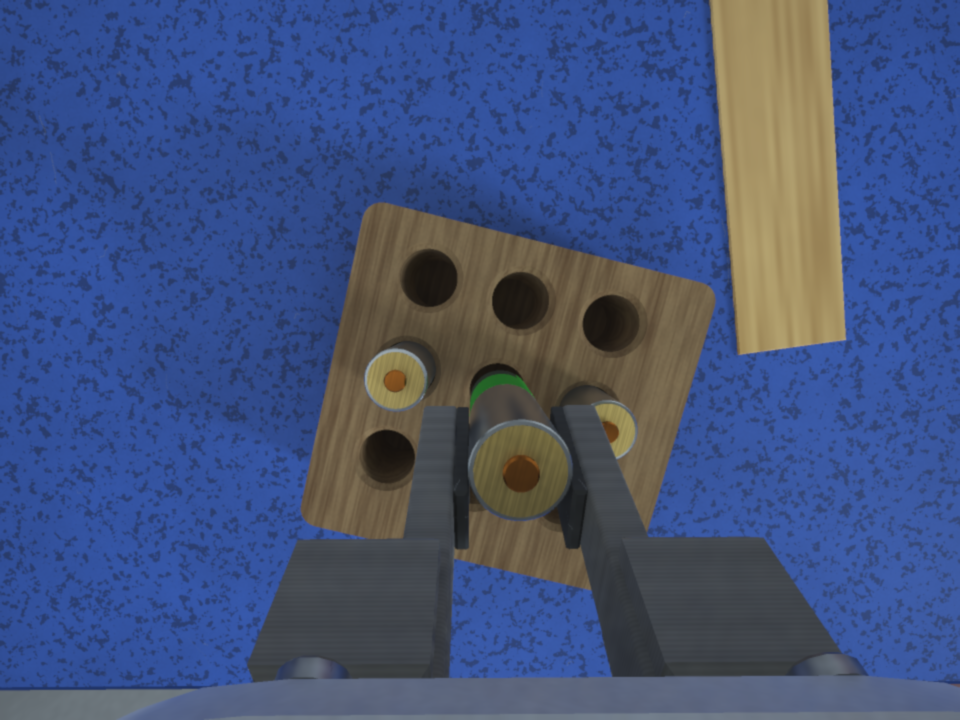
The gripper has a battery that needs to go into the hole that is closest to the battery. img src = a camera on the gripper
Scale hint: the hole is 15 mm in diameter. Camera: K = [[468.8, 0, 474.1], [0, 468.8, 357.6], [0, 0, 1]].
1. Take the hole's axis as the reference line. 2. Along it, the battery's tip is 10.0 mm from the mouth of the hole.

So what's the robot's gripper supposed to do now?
It's lined up and straight, so guide it straight in.
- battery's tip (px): (499, 399)
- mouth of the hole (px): (497, 392)
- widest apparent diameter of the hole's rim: 57 px
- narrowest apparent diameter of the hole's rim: 56 px
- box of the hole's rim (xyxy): [469, 364, 526, 419]
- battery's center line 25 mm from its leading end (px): (507, 425)
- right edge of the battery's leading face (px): (529, 399)
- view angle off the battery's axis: 11.7 degrees
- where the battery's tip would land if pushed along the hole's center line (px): (497, 392)
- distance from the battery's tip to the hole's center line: 0.0 mm
